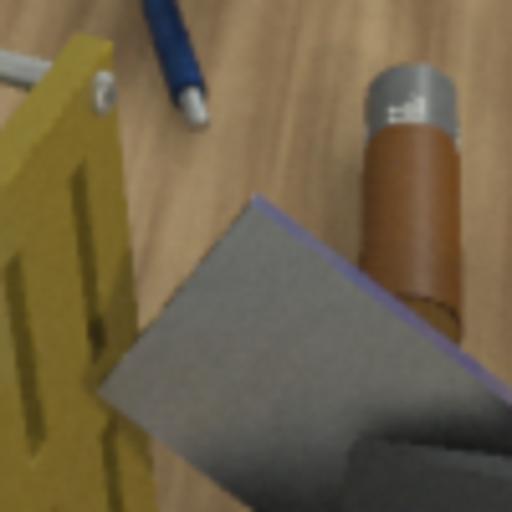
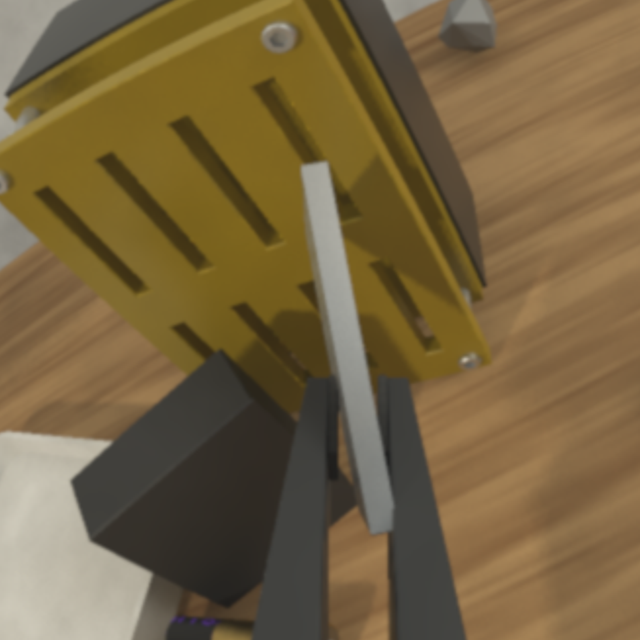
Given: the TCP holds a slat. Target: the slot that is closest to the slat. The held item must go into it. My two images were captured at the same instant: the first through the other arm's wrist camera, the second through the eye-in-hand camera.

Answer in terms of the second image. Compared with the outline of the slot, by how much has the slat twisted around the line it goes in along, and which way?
Clockwise, 24°.
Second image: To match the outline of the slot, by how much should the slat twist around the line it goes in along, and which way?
Anticlockwise, 24°.
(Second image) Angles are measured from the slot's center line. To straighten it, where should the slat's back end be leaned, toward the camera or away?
It should be leaned toward the camera.
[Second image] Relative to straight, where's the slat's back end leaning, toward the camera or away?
It's leaning away from the camera.
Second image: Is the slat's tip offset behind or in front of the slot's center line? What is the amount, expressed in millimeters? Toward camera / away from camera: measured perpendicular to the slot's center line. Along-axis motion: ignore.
0 mm
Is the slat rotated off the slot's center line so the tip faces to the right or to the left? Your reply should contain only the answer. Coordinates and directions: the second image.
Left
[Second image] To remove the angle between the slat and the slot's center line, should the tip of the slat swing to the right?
Yes
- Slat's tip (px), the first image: (174, 292)
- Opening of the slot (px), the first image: (89, 268)
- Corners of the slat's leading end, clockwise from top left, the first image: (255, 190), (249, 202), (95, 391), (103, 377)
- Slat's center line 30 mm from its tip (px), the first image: (331, 413)
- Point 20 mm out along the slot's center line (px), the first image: (209, 303)
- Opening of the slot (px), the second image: (310, 156)
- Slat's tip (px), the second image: (314, 201)
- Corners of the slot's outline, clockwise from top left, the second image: (252, 87), (273, 78), (361, 217), (342, 223)
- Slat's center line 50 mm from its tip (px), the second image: (362, 453)
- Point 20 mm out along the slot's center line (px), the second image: (306, 221)
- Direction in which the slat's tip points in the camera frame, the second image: [-0.19, -0.98, 0.06]
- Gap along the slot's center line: 14 mm
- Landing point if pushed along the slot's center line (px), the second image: (317, 158)
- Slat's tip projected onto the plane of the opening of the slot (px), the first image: (93, 268)
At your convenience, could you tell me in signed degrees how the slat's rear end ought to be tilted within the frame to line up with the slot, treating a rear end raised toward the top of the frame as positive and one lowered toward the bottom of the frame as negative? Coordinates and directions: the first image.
+21°
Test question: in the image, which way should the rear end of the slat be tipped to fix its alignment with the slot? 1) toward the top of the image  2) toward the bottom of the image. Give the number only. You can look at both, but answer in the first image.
1
